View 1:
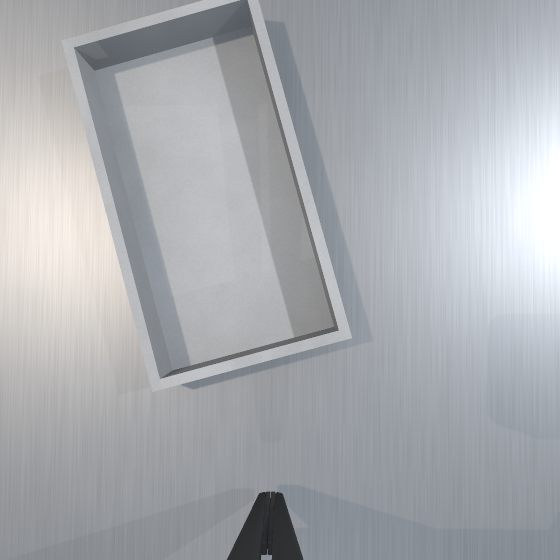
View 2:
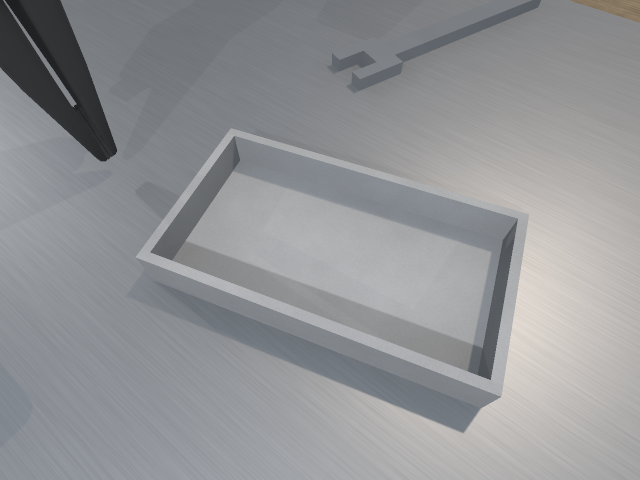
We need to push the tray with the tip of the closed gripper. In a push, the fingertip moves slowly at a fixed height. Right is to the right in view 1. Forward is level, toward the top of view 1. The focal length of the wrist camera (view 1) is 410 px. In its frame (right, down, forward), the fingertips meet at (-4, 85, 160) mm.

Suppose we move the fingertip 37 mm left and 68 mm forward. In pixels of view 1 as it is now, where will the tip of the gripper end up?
(178, 322)

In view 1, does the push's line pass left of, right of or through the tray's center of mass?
Left of it

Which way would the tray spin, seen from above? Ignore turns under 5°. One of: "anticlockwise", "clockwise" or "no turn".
clockwise
